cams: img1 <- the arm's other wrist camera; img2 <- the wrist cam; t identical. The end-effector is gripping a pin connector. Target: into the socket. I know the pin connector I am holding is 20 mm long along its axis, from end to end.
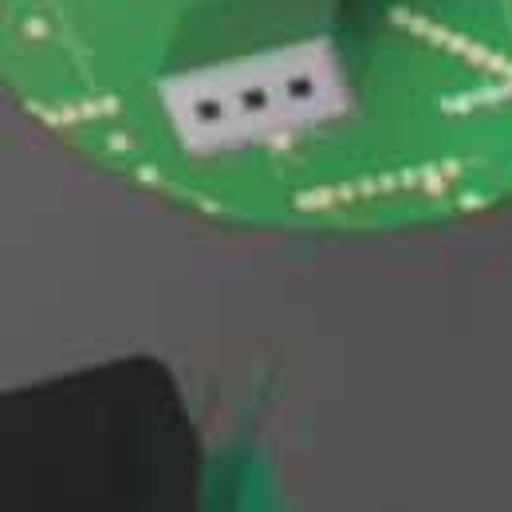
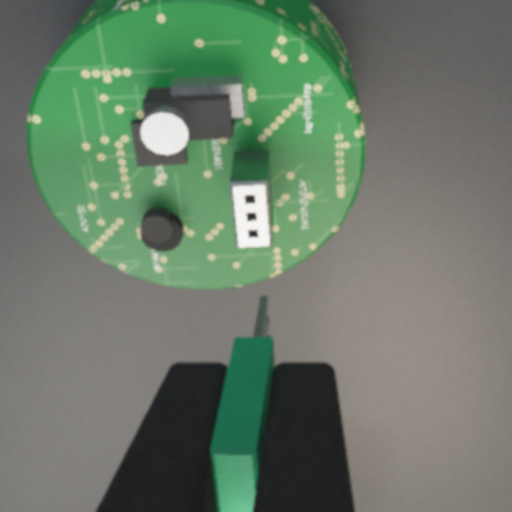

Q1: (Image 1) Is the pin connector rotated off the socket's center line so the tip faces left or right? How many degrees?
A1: right, 3°
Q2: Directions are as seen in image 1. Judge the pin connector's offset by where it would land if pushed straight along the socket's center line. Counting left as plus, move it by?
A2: 1.5 mm
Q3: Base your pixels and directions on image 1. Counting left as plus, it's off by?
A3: -1.5 mm
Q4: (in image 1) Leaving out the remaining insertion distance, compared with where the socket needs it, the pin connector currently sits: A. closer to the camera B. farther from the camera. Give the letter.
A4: B
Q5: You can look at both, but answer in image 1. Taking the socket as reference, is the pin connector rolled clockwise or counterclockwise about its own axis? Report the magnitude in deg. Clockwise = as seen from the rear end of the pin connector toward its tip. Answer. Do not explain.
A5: clockwise, 1°
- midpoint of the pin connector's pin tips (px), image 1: [208, 384]
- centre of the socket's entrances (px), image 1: [254, 101]
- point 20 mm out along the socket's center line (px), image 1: [181, 351]
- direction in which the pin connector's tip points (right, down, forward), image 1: [0.15, -0.34, 0.93]
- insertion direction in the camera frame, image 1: [0.12, -0.42, 0.90]
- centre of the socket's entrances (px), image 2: [251, 216]
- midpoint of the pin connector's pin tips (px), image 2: [265, 318]
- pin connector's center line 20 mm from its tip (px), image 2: [237, 485]
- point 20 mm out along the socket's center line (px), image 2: [243, 325]
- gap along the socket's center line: 19.5 mm
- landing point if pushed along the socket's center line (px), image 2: [269, 214]
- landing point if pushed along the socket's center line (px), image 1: [274, 136]
